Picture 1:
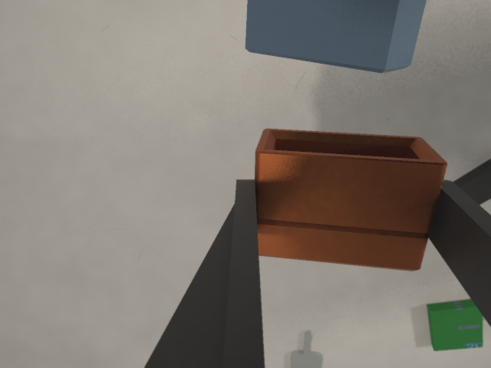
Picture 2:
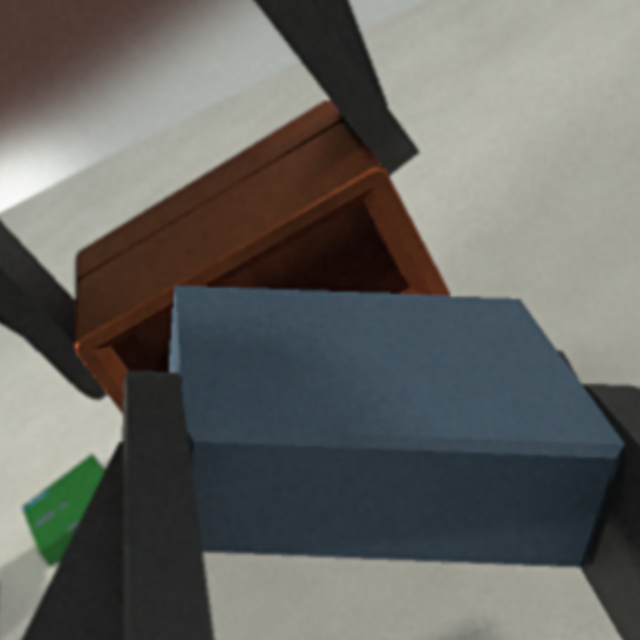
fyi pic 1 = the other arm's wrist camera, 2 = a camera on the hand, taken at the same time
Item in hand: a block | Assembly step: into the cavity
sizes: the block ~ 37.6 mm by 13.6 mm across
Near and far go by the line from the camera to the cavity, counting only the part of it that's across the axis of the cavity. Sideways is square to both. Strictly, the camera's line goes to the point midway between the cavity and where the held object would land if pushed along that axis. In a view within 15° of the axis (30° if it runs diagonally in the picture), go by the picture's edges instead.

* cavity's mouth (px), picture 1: [344, 143]
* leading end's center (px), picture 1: [321, 59]
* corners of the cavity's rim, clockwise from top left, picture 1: [276, 132], [411, 139], [426, 157], [272, 147]
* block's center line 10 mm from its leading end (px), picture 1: [327, 14]
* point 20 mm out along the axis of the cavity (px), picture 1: [354, 67]
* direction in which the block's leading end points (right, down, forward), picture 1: [-0.05, 0.90, 0.44]
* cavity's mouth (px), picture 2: [260, 324]
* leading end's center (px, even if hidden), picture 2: [336, 343]
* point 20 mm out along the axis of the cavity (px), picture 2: [285, 400]
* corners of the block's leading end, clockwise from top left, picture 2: [181, 289], [508, 301], [484, 395], [175, 383]
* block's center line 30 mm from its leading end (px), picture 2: [390, 501]
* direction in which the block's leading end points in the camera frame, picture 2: [0.04, -0.52, 0.86]
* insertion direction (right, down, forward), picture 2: [-0.01, -0.52, 0.86]
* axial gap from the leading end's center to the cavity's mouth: 22.0 mm
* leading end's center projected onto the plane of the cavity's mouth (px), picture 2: [301, 264]
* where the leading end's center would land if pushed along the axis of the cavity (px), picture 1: [312, 146]
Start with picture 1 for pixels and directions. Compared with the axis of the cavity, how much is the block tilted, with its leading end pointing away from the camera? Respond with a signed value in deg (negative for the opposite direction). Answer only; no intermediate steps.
1
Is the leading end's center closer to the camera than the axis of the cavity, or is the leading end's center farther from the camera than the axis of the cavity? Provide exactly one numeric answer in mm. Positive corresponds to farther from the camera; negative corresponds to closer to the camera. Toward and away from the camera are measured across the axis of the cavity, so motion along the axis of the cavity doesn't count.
-5.5
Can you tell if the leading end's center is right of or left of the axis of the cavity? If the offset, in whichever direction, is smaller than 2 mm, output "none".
left
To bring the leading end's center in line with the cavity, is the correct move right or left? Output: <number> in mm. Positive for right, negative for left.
8.2
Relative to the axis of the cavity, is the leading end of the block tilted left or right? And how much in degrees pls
left, 2 deg
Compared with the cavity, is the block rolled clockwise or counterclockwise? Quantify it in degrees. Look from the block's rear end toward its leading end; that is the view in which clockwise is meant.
clockwise, 34 deg
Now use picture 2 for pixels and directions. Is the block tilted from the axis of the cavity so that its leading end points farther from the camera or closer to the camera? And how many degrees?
farther, 1 deg
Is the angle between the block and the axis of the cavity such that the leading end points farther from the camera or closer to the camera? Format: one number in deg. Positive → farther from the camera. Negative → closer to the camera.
1
